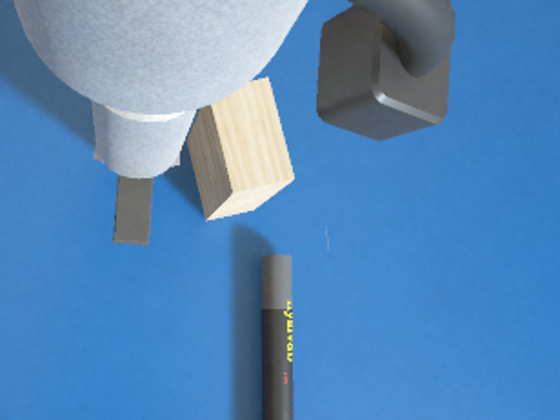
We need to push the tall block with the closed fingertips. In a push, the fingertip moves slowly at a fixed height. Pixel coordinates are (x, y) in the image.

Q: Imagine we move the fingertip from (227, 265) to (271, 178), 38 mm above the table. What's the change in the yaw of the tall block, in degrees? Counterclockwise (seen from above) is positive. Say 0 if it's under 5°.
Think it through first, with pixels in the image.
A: In the image, it goes mostly up.
The center of mass is at (233, 157). Projected to the push's height, it's at (236, 153).
The push's line passes right of the center of mass.
Pushing up, right of the center of mass, turns it counterclockwise.
Answer: 25
